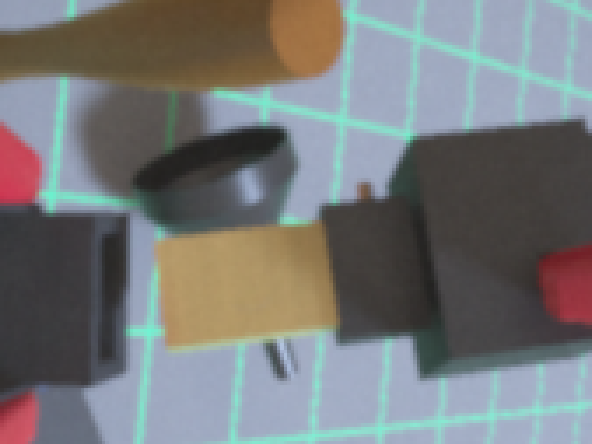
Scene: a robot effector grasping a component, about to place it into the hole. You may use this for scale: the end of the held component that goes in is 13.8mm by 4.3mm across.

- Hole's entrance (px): [111, 296]
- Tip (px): [160, 297]
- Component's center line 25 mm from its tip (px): [356, 272]
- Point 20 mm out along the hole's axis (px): [266, 302]
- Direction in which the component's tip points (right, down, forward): [-0.98, 0.12, -0.14]
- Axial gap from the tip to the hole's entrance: 6 mm
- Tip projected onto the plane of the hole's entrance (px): [111, 295]

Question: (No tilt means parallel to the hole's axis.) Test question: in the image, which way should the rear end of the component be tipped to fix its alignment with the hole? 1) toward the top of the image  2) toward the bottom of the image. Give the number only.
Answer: 2

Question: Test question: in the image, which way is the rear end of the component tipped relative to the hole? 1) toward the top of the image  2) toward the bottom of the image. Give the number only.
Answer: 1

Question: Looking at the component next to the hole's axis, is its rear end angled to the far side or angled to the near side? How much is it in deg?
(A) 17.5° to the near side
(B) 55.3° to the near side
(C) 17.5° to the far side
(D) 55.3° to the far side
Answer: C

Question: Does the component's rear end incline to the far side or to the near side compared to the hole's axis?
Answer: Far side

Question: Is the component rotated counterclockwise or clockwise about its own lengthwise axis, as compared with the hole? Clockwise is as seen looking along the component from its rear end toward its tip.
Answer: Clockwise
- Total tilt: 19.9°
